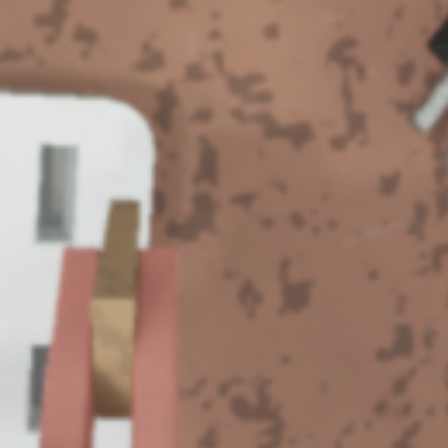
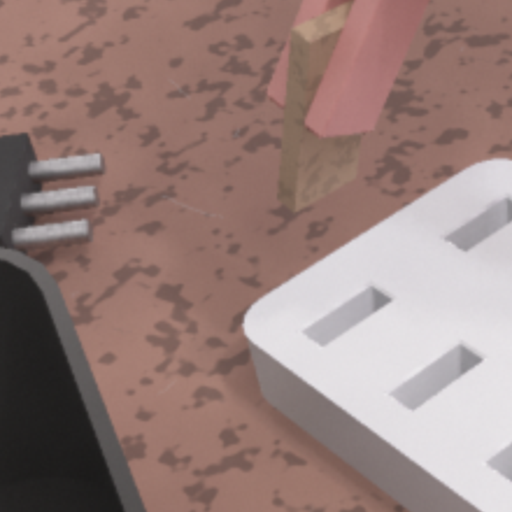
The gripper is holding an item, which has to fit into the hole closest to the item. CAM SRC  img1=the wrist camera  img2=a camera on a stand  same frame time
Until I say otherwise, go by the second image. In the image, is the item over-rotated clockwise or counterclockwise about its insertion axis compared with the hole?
counterclockwise

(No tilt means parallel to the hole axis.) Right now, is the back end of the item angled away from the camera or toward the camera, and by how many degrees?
Toward the camera, 9.2 degrees

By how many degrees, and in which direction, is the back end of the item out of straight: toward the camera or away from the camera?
9.2°, toward the camera

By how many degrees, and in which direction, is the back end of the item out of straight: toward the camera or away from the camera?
9.2°, toward the camera

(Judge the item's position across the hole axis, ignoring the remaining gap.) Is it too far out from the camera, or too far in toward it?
Too far out from the camera, 7 mm.

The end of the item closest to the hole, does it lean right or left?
It leans left.

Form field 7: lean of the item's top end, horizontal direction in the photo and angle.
Right, 13.2°
